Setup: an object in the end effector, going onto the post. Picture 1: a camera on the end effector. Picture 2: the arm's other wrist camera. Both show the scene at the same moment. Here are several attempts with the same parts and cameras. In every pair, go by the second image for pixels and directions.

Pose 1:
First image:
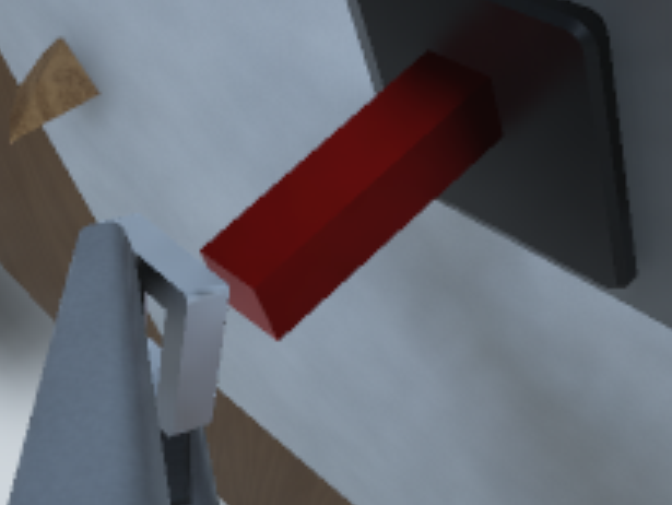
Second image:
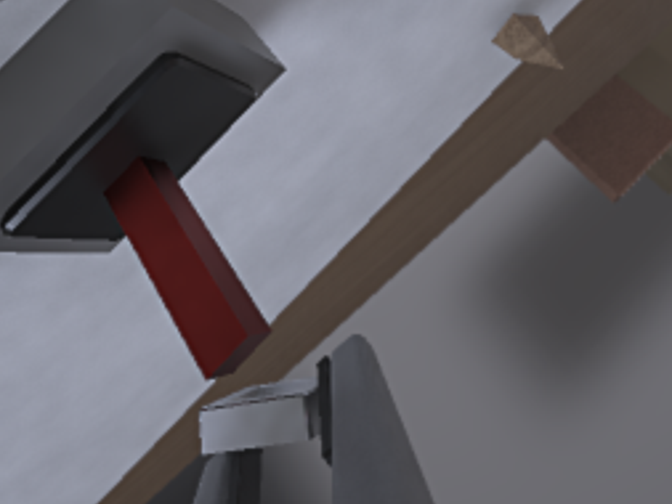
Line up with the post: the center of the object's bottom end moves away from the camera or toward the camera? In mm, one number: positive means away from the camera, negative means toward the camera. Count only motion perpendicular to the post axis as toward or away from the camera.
-3.7
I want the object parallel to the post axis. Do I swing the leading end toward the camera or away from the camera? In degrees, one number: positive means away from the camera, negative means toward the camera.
+16
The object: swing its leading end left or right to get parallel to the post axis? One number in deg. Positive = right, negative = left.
-27
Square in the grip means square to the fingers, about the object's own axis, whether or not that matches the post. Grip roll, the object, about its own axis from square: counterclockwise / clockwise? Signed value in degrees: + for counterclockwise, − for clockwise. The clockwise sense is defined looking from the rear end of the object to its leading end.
0
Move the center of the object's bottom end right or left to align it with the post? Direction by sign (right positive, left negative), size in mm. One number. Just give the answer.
-1.6

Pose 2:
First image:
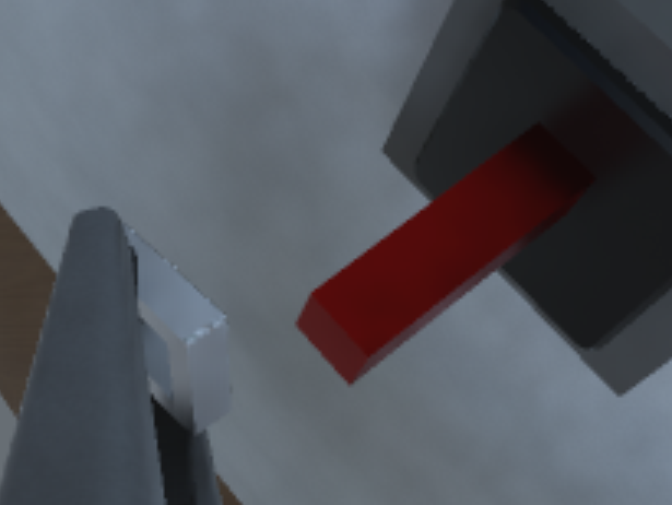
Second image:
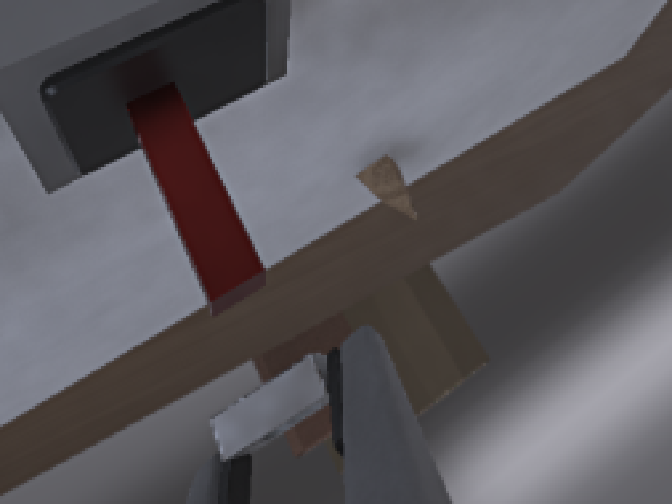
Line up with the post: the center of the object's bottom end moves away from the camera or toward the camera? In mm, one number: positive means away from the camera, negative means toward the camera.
-12.8
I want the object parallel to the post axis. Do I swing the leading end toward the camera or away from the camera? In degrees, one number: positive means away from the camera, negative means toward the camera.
+1
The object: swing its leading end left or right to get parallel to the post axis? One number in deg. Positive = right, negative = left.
-3
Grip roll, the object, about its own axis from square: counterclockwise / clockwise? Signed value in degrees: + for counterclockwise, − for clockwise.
-12

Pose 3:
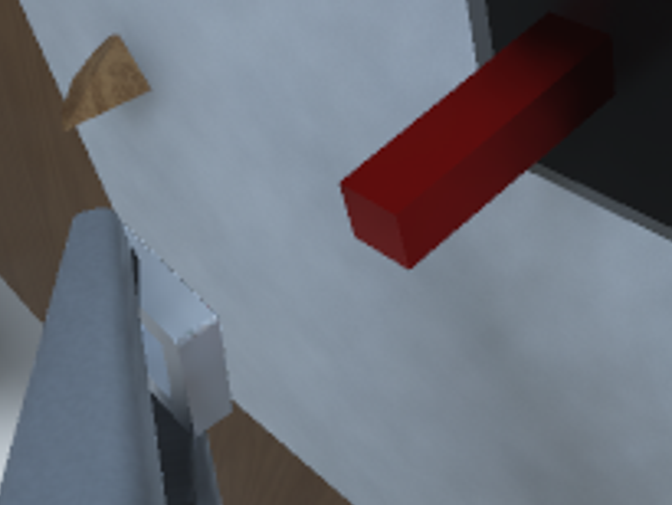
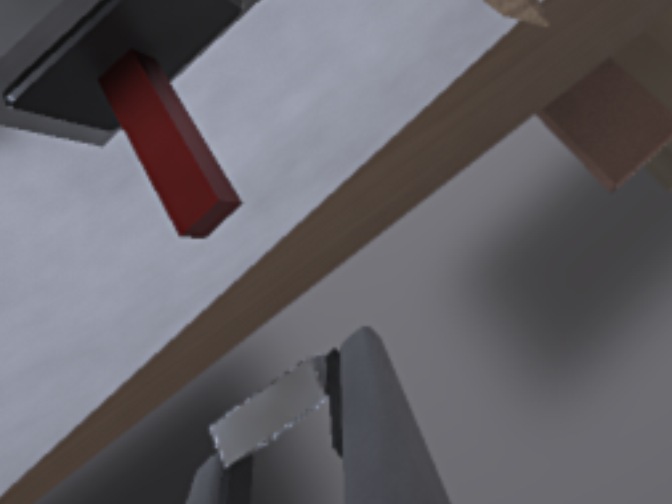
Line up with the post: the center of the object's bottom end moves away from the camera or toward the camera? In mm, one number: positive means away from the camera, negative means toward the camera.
-5.3
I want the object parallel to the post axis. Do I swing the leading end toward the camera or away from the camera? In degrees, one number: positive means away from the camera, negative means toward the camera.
+4
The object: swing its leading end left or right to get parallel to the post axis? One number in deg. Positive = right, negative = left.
-5
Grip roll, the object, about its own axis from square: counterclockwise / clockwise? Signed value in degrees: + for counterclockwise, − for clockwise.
-9
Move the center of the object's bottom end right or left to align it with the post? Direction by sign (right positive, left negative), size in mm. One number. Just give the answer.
+4.2
